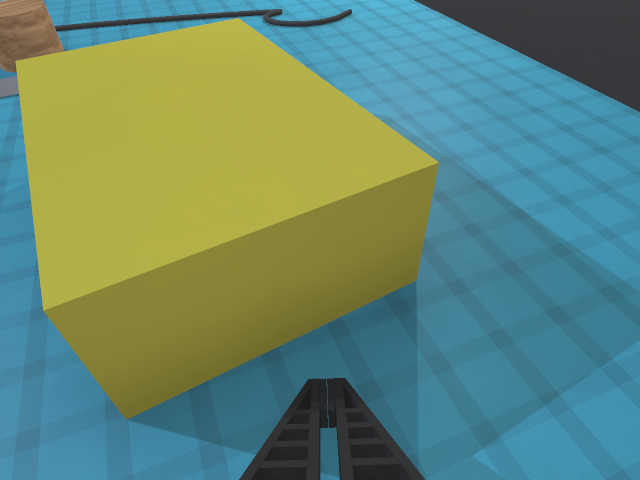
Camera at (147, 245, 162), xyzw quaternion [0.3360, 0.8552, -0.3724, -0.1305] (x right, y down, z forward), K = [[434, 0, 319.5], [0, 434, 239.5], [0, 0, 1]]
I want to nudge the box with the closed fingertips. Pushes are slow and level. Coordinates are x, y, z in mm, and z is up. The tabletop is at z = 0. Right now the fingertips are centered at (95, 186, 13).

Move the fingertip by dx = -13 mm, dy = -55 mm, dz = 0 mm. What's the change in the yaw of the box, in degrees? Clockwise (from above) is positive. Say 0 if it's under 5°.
0

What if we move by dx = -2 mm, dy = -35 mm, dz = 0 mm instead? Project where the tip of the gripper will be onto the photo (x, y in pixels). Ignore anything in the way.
(273, 324)

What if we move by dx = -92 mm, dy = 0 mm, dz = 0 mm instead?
(471, 261)

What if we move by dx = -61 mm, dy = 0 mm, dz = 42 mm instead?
(447, 223)
